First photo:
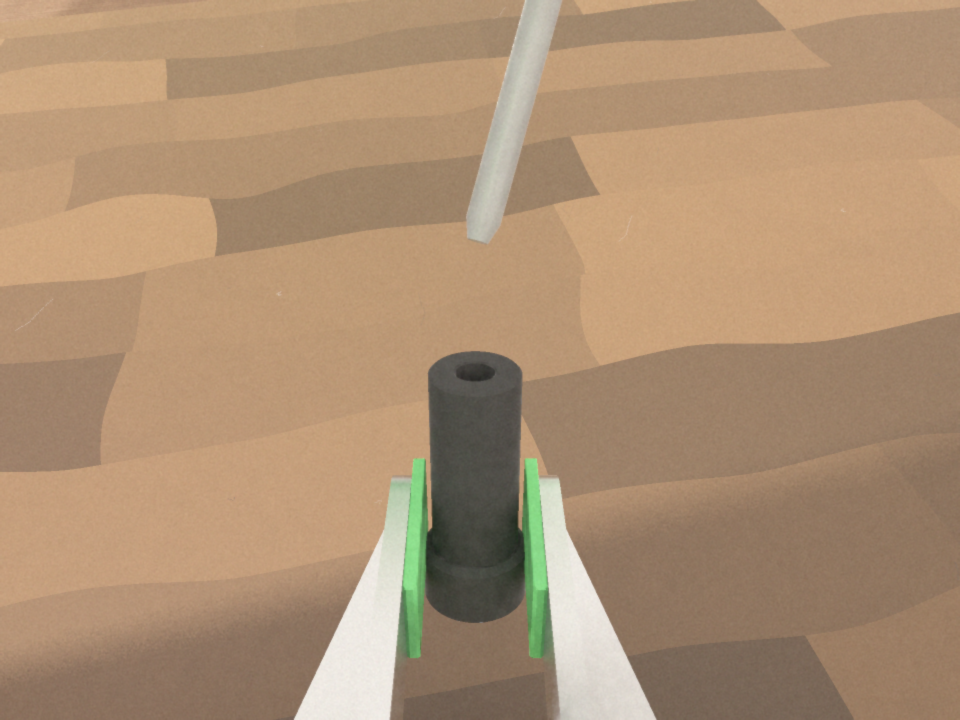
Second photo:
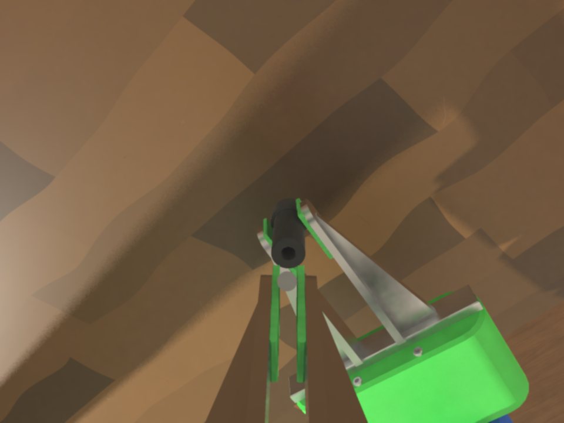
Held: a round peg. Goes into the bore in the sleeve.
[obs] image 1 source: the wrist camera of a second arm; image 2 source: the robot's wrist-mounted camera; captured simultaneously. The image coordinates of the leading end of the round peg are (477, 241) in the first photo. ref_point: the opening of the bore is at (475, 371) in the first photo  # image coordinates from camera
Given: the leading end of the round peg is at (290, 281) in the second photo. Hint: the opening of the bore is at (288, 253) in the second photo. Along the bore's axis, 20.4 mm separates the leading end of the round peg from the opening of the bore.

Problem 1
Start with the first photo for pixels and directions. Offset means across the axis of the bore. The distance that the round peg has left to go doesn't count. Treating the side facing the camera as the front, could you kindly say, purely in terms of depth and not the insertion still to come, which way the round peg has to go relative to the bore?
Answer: Toward the back
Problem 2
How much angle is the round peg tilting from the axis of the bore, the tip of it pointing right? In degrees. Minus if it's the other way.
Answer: -15.4
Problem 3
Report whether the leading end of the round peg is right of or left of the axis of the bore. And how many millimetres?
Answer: 0 mm
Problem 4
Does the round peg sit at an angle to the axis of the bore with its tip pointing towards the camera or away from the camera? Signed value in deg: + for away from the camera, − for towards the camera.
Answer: -25.7
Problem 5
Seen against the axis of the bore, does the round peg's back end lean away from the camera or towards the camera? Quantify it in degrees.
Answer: 25.7 degrees away
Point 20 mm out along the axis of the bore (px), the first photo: (475, 240)
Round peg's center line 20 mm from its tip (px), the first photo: (517, 96)
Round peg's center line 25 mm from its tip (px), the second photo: (289, 281)
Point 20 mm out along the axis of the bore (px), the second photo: (287, 278)
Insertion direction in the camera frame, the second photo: [0.03, -0.38, 0.92]
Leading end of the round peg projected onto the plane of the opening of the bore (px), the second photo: (290, 256)
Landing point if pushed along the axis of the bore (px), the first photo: (477, 375)
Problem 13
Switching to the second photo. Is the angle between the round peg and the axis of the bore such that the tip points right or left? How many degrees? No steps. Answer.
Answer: 0.9 degrees right
